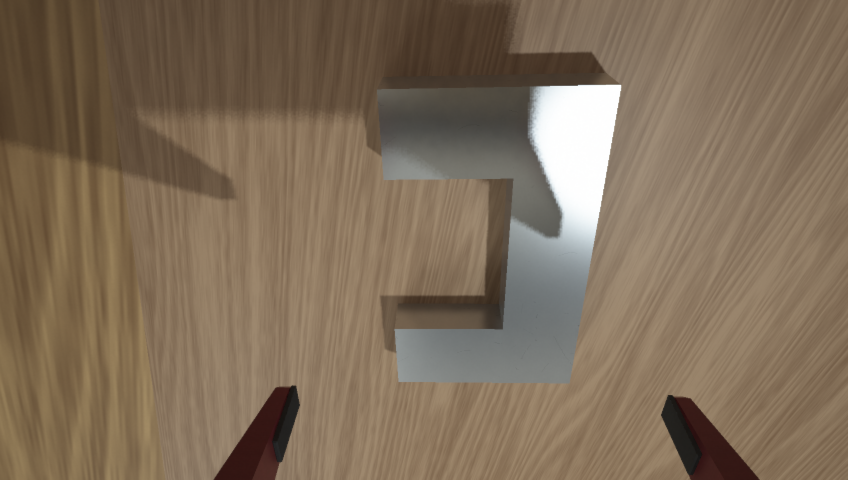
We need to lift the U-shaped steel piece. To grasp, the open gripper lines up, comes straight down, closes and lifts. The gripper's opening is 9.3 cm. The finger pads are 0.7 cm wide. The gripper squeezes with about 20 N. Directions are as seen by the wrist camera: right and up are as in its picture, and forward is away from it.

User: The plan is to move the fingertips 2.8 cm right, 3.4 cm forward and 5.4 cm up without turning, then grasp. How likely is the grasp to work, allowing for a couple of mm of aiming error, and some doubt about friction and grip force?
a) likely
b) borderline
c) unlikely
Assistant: c

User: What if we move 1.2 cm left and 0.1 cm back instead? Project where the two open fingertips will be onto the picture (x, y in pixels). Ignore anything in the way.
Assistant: (249, 395) and (616, 405)

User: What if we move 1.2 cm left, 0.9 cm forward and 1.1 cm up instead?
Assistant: (264, 346) and (604, 354)
